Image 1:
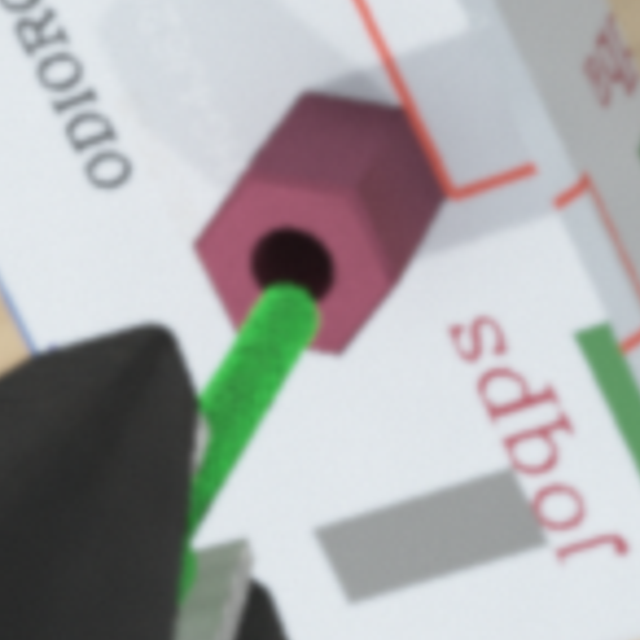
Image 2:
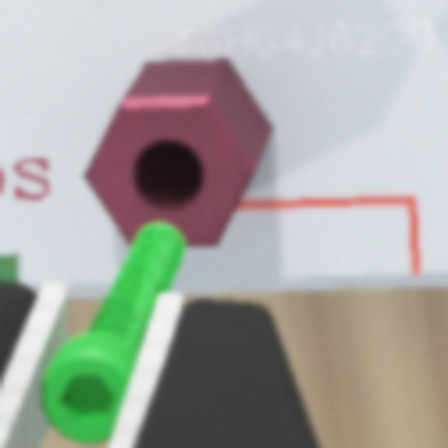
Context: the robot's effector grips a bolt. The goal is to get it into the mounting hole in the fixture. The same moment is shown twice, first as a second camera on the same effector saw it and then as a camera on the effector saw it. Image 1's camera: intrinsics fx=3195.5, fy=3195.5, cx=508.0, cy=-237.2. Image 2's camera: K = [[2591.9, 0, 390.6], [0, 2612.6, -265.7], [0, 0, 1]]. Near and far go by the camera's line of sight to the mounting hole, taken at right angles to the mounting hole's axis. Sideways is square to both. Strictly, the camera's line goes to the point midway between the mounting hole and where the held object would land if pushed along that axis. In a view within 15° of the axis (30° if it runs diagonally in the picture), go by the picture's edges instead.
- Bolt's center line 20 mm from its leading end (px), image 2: (100, 371)
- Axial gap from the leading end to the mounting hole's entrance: 7.1 mm
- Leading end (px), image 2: (160, 247)
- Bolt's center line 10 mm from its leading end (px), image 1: (223, 420)
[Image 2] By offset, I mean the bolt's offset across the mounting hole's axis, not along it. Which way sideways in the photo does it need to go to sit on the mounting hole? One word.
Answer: left
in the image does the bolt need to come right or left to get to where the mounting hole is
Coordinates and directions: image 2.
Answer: left
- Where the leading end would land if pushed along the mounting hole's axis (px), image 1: (329, 246)
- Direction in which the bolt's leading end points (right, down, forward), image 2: [0.06, -0.10, 0.99]
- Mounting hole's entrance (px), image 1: (292, 267)
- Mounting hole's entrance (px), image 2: (168, 174)
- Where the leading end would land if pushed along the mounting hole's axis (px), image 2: (177, 211)
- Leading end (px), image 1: (288, 314)
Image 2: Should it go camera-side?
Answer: Yes.
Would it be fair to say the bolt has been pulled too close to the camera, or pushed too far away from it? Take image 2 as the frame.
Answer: pushed
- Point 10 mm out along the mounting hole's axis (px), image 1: (231, 365)
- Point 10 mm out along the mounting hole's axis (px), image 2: (142, 224)
